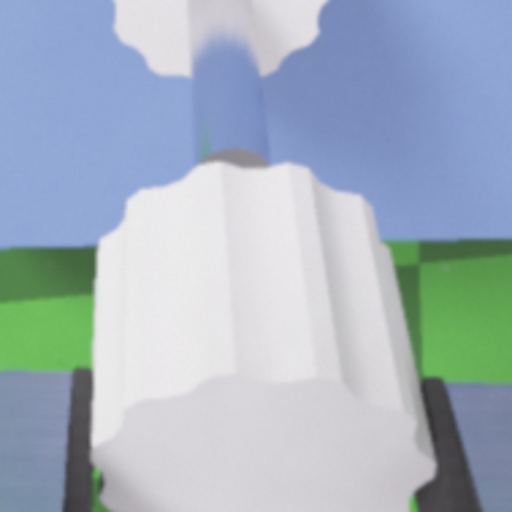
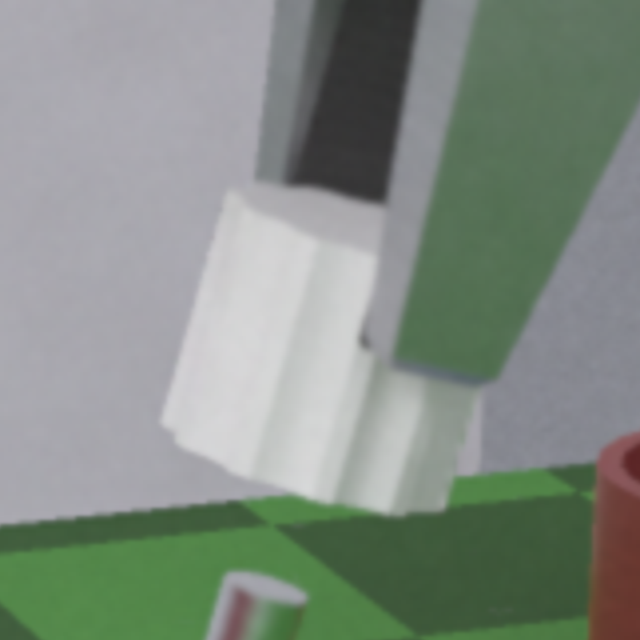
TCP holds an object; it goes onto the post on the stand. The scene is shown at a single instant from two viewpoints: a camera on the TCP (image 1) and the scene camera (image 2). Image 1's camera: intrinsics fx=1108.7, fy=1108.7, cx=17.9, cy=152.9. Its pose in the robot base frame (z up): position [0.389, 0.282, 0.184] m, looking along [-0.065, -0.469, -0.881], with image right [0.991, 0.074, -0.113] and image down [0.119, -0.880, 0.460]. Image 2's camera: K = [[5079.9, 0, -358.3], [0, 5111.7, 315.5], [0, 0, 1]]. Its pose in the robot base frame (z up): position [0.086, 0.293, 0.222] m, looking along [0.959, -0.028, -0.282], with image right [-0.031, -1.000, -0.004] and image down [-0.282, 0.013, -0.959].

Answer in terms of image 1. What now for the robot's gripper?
It's lined up and straight, so push it straight on.
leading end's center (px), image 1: (240, 264)
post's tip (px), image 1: (233, 176)
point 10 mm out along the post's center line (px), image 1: (241, 279)
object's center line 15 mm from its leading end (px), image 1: (256, 459)
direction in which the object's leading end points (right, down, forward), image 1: [0.09, -0.67, 0.73]
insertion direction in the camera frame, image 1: [0.09, -0.67, 0.73]
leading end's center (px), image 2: (303, 462)
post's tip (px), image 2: (266, 587)
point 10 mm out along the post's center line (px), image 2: (308, 444)
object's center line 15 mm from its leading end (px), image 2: (367, 244)
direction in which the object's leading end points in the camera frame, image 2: [-0.25, 0.94, 0.22]
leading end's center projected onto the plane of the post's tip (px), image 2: (266, 587)
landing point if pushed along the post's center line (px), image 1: (233, 176)
